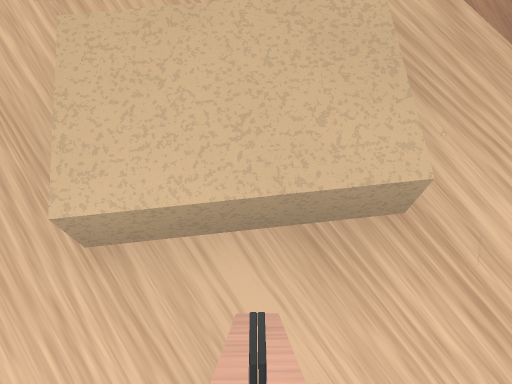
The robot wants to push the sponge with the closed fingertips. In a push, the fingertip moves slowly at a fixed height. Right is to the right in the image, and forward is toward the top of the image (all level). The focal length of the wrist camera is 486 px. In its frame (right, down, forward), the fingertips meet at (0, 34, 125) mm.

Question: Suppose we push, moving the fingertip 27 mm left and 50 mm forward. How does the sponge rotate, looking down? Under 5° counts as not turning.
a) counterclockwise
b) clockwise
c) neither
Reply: b

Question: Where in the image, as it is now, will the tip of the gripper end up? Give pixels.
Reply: (165, 147)

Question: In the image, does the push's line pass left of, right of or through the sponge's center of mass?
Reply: Left of it
